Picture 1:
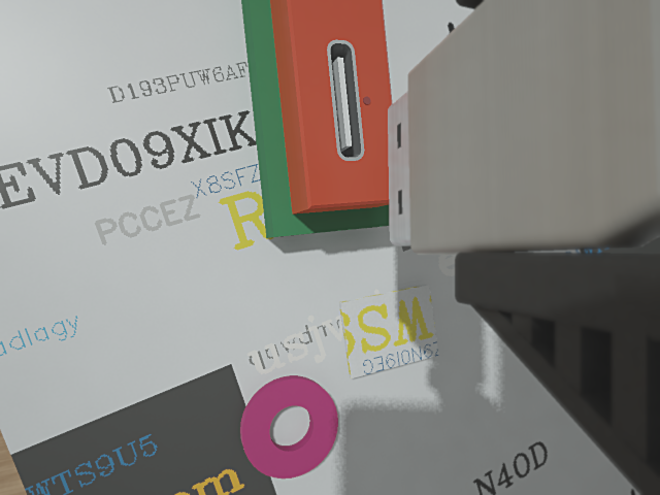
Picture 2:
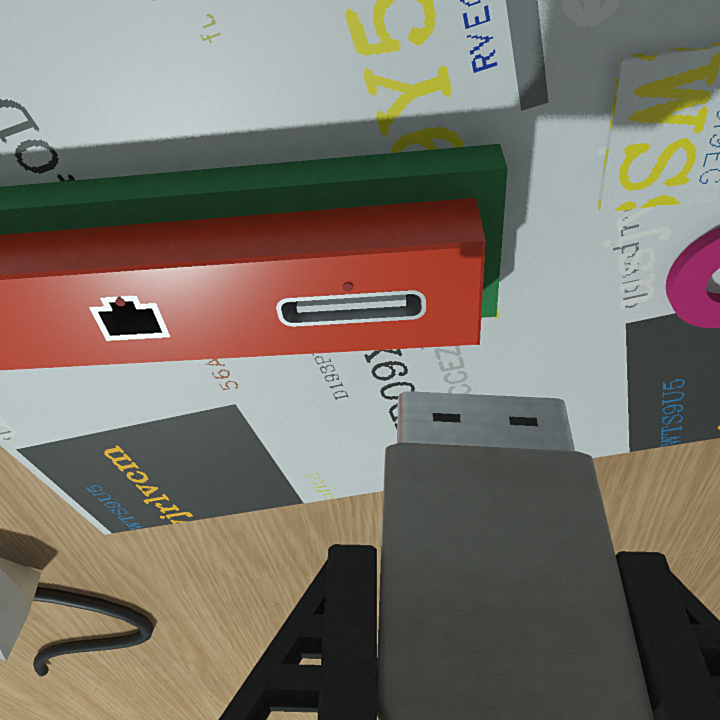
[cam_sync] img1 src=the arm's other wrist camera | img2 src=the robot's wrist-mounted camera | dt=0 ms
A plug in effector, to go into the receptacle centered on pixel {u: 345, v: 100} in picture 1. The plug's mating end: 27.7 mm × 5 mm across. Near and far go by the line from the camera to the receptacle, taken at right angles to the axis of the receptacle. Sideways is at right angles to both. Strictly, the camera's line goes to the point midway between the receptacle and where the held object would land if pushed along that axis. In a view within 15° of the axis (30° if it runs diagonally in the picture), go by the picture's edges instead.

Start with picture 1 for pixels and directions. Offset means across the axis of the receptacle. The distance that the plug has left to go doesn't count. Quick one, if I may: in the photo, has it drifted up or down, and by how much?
Down, 19.9 mm
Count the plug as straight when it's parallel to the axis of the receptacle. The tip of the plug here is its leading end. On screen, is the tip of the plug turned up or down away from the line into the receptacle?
down
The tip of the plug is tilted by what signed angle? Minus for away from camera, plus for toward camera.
-2°
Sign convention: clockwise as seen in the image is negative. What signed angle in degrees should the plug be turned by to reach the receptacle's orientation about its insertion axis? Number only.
6
